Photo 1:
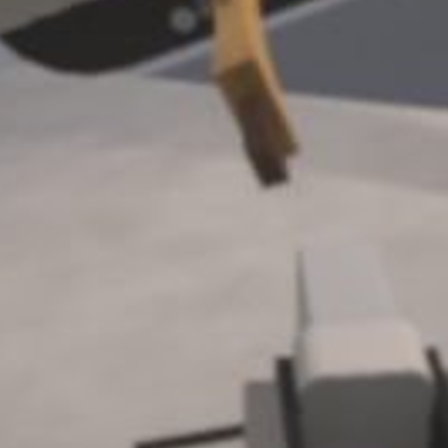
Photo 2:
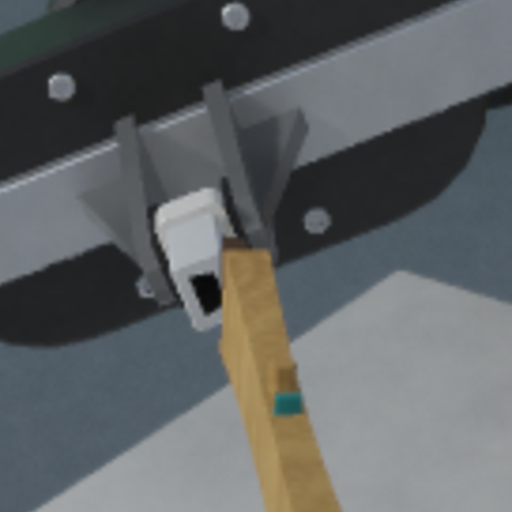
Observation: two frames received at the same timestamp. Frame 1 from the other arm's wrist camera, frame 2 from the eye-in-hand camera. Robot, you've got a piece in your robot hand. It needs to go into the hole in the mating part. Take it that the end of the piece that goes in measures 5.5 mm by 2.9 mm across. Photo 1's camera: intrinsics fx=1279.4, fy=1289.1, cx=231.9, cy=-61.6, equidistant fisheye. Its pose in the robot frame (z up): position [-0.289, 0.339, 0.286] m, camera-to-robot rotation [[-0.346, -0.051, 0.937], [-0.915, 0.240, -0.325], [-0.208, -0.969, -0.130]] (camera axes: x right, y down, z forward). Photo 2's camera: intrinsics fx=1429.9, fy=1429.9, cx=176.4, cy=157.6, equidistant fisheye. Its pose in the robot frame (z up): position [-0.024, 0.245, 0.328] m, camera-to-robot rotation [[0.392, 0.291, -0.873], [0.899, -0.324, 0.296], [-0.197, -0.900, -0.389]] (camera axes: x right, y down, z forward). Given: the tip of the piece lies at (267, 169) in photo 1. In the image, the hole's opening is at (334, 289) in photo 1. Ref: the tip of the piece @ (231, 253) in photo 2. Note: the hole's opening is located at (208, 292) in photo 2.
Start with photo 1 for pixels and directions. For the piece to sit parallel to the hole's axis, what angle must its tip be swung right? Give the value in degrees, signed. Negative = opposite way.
-1
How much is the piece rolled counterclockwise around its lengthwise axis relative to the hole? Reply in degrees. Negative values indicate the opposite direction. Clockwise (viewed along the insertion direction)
-23
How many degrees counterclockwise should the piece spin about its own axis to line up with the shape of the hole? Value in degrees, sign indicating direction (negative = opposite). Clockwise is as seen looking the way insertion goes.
23
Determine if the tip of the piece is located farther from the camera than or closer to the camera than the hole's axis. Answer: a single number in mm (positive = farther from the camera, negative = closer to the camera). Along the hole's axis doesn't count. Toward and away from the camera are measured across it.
-8.6
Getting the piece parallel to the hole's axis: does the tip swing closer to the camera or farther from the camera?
Farther
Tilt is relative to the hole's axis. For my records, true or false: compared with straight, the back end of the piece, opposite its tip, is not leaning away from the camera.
False
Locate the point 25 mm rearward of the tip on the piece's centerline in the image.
(251, 86)
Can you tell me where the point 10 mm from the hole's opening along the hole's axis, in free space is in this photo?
(324, 240)
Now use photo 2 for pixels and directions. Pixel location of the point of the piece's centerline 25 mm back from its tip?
(253, 335)
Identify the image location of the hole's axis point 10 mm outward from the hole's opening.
(212, 320)
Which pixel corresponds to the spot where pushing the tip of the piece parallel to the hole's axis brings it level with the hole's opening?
(226, 225)
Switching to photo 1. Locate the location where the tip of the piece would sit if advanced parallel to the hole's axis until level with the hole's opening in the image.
(274, 218)
